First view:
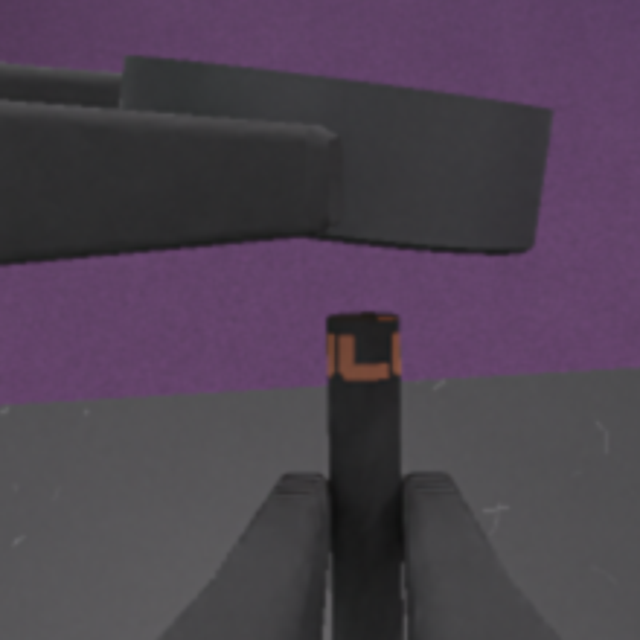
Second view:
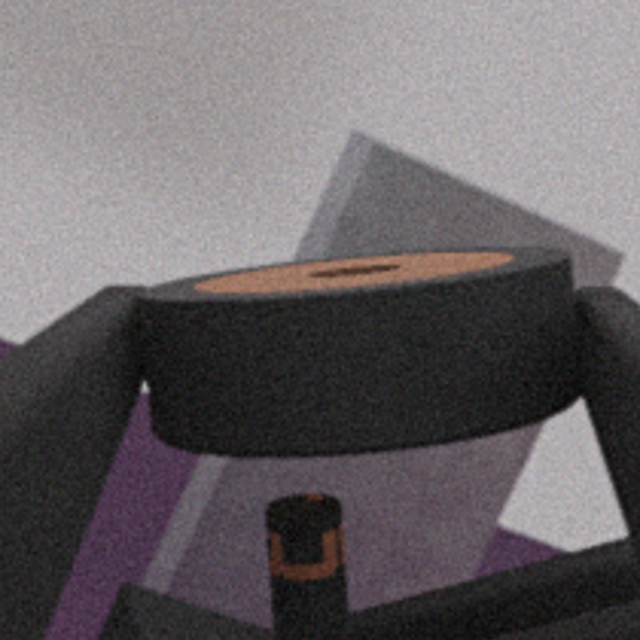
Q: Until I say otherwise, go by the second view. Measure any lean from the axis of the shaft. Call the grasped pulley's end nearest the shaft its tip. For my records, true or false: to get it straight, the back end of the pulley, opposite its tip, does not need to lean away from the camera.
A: True
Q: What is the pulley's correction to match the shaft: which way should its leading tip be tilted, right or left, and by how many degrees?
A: Left, 2 degrees
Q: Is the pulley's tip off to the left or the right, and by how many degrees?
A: The right, 2°
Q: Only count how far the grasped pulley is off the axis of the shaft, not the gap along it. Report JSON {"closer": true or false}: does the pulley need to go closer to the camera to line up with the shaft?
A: {"closer": false}
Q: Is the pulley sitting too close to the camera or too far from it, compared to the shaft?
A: Too close
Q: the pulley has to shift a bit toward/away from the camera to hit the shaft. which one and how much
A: away, 3 mm
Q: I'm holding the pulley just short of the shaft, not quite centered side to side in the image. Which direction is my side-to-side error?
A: Rightward.
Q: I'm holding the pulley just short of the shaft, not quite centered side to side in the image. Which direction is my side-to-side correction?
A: Leftward.
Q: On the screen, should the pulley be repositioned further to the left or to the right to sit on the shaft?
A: It should be repositioned further to the left.
